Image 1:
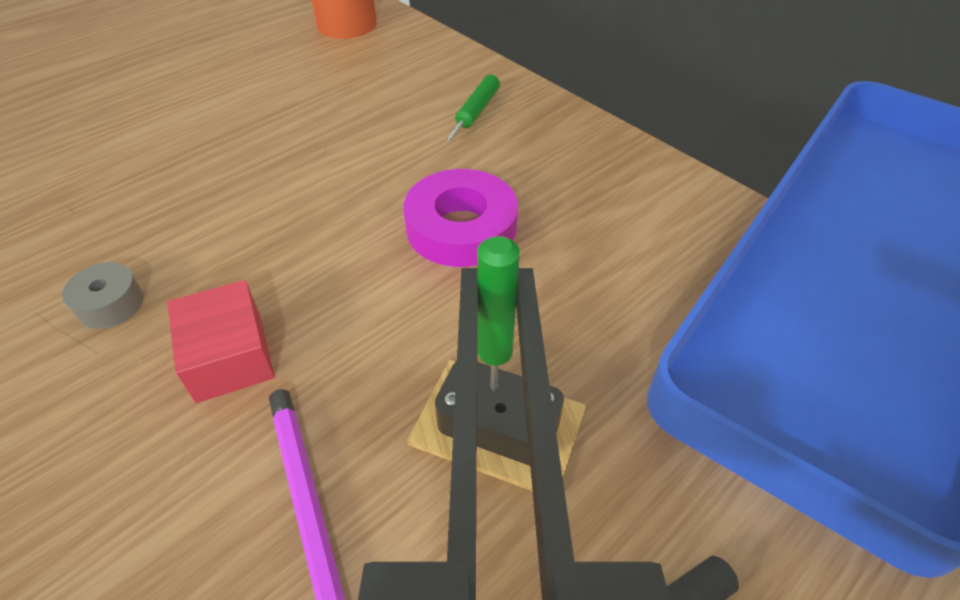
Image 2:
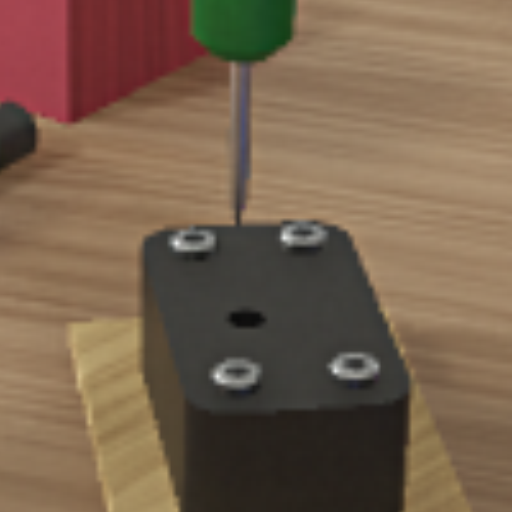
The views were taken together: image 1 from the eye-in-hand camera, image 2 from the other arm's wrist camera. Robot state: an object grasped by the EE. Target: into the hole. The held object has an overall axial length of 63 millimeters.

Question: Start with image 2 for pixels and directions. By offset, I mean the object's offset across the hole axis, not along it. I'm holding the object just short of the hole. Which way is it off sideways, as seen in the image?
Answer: Left.

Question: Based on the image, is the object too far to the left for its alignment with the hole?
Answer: Yes

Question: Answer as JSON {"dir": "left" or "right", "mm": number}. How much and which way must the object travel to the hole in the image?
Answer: {"dir": "right", "mm": 1.2}

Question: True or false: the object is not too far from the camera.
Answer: False

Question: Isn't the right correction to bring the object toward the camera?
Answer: Yes

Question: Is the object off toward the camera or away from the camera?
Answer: away from the camera
